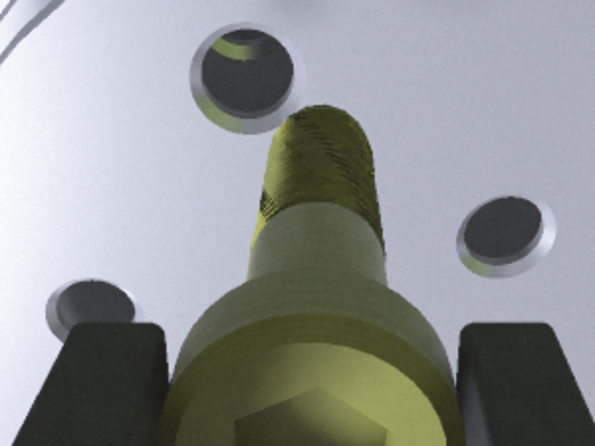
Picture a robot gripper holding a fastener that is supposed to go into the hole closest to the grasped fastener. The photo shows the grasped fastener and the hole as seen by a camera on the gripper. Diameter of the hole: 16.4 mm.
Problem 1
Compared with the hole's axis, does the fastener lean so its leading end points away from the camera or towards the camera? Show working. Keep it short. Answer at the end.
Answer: If it were straight, the fastener would be seen about 30° from end-on
It's seen about 15° from end-on
Its rear end leans 30 - 15 = 15° towards the camera, so its leading end points away from the camera
Final answer: away
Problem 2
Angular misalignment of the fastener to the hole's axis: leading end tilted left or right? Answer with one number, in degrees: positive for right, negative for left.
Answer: 4
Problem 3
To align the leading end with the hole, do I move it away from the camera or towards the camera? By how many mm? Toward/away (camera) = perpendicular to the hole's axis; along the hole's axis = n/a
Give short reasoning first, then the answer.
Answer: Leading end at x=320, y=157, hole at x=248, y=80
Gap along the axis ≈ 30.5 mm
Pushed straight in, it lands at x=307, y=65
Its miss has a component of 9.7 px towards the camera
Scale that way ≈ 5.59 px/mm
Offset = 9.7 / 5.59 = 1.7 mm
Final answer: away, 1.7 mm
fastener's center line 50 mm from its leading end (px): x=316, y=281
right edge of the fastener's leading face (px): x=368, y=153
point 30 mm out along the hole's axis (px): x=252, y=171
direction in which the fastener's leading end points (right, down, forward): [0.00, -0.54, 0.84]
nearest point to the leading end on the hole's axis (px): x=252, y=173
